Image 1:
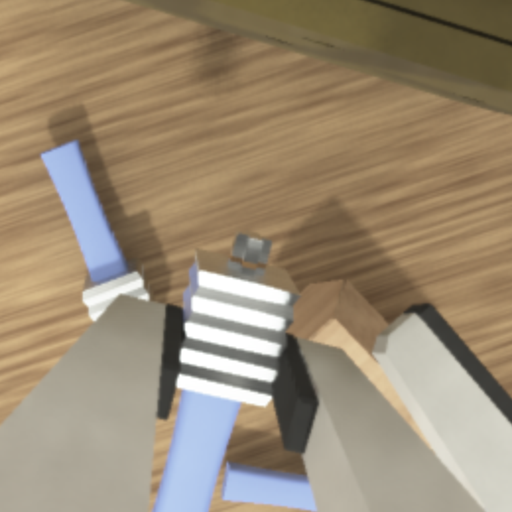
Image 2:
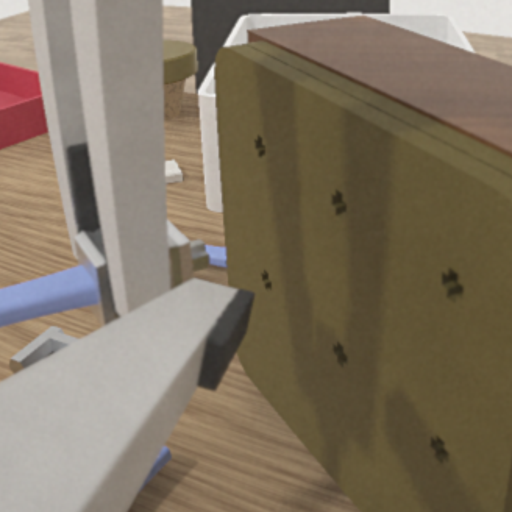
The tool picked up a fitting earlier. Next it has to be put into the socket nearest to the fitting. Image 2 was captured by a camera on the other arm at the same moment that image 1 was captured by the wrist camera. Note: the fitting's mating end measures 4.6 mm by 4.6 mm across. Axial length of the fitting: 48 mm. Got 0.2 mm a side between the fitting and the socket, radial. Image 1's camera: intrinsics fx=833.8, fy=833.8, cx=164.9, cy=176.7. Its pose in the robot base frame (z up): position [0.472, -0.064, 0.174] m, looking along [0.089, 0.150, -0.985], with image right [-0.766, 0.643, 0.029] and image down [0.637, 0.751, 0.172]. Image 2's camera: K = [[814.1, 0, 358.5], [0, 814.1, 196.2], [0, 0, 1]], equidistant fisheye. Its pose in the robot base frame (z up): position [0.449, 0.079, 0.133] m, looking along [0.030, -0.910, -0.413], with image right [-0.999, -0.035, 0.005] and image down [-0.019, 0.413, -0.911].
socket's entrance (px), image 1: [322, 43]
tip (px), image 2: [204, 253]

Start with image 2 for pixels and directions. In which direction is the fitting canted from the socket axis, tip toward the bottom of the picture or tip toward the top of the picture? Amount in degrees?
up, 1°

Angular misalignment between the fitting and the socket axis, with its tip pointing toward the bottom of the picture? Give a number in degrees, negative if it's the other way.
-1
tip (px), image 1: [254, 235]
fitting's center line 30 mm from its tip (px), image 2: [26, 300]
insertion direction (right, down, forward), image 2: [0.85, -0.21, 0.48]

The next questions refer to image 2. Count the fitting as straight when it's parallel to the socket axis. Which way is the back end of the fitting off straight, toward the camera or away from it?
Toward the camera, by 3°.
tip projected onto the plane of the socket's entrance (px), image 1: [316, 42]
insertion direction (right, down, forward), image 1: [0.28, -0.95, -0.16]

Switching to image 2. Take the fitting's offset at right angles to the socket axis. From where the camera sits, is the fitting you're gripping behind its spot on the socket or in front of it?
Behind

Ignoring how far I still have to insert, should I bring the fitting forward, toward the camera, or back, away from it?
I should bring it forward.
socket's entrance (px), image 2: [339, 204]
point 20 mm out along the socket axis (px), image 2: [233, 230]
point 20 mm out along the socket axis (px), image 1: [271, 201]
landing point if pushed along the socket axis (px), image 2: [338, 218]

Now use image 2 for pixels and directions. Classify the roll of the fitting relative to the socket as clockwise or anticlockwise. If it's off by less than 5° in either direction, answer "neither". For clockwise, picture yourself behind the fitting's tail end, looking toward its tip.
neither
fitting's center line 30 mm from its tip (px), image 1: [196, 449]
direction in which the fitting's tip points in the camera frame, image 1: [0.24, -0.96, -0.15]
